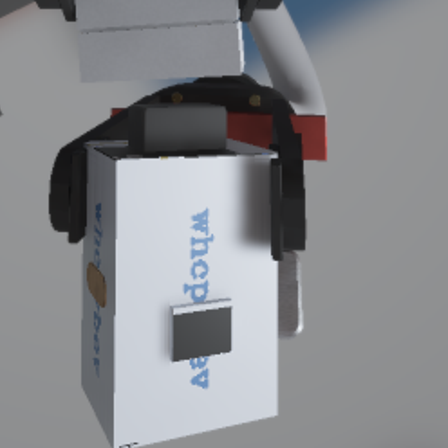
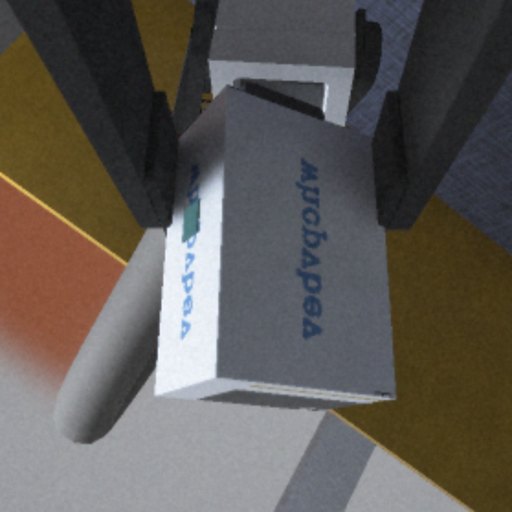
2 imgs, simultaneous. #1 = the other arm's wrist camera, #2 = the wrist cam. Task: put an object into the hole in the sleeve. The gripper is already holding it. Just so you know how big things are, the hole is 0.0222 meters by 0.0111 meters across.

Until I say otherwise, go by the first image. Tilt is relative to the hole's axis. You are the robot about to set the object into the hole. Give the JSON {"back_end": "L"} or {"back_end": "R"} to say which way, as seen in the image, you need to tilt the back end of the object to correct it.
{"back_end": "R"}
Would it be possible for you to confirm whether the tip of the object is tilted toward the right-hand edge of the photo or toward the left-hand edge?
It is tilted toward the right-hand edge.
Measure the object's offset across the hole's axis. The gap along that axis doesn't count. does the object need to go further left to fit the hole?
yes
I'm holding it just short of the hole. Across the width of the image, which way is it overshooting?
To the right.
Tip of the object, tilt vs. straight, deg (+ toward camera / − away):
-4.6°
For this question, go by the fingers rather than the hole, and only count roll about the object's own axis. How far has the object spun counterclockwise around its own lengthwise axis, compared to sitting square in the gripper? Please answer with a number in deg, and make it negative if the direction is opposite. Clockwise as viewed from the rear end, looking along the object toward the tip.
-31.8
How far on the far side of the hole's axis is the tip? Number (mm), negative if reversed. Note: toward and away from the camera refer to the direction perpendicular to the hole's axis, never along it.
6.7
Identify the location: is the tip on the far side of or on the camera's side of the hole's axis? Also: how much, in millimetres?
6.7 mm to the far side
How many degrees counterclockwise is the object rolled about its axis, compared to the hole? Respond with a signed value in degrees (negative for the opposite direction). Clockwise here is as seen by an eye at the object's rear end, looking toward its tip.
-31.8
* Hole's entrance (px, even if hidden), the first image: [167, 72]
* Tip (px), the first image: [177, 105]
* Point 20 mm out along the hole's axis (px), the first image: [174, 160]
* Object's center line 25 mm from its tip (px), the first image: [176, 213]
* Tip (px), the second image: [275, 105]
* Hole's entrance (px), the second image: [280, 96]
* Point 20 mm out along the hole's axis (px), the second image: [274, 162]
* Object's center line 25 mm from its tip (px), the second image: [274, 201]
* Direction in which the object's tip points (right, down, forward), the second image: [0.02, -0.89, 0.45]
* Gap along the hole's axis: 8.7 mm
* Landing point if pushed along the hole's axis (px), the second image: [277, 78]
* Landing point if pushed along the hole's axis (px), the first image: [174, 69]
